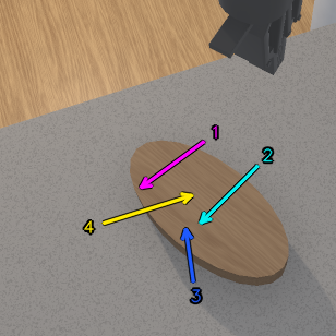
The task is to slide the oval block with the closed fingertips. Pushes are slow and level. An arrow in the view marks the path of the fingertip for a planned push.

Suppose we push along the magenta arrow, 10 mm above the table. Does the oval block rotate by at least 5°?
Yes.
